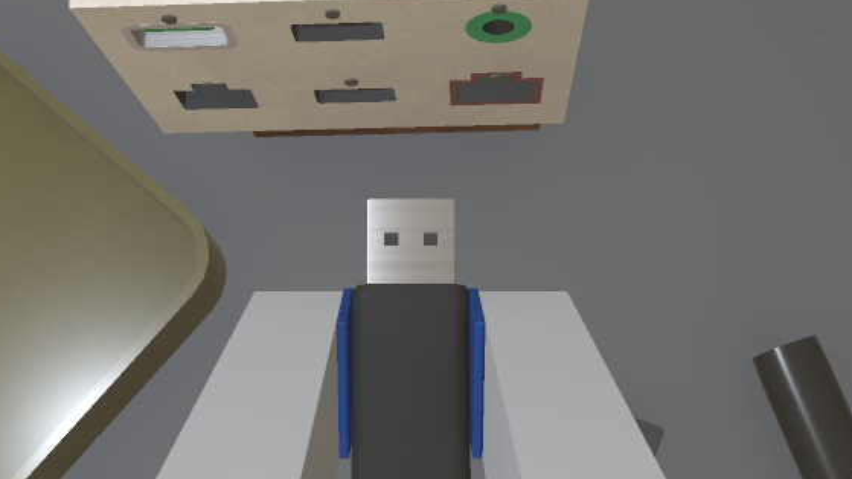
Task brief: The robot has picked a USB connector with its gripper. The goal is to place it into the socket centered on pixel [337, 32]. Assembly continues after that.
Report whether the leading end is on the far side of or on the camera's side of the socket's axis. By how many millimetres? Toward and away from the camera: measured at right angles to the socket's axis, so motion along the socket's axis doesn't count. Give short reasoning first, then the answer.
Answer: Leading end at (410, 201), socket at (337, 32)
Gap along the axis ≈ 22.1 mm
Pushed straight in, it lands at (410, 53)
Its miss has a component of 20.4 px away from the camera
Scale that way ≈ 3.37 px/mm
Offset = 20.4 / 3.37 = 6.1 mm
So: far side, 6.1 mm
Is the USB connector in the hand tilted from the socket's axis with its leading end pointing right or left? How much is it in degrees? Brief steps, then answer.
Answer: Leading end at (410, 201)
30 mm back along its center line: (410, 420)
If it were straight, that would be at (411, 418)
The difference has a component of 0.7 px right
At about 7.51 px/mm, that's 0.7 / 7.51 = 0.1 mm
Its tail end leans asin(0.1 / 30) = 0° that way
So: 0°
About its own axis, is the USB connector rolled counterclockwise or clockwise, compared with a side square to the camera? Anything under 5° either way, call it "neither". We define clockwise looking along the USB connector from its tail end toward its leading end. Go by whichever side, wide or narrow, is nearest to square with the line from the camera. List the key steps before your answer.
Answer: Across its leading end, its midline runs from (367, 201) to (454, 201)
Square to the camera, that would run from (367, 201) to (454, 201)
So it's rolled about 0°
So: neither
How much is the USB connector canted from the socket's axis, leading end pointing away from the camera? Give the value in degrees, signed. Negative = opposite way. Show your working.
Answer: Leading end at (410, 201)
30 mm back along its center line: (410, 420)
If it were straight, that would be at (411, 418)
The difference has a component of 3.2 px away from the camera
At about 0.93 px/mm, that's 3.2 / 0.93 = 3.4 mm
Its tail end leans asin(3.4 / 30) = 7° that way, so its leading end points towards the camera
So: -7
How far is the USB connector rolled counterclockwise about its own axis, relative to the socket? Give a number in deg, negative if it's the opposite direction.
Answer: -4
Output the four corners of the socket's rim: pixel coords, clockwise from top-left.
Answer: (289, 24), (381, 21), (385, 39), (295, 42)
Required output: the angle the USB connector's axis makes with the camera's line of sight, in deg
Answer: 78°
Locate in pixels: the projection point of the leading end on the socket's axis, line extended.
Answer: (335, 185)
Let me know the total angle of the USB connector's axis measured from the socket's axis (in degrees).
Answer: 7°
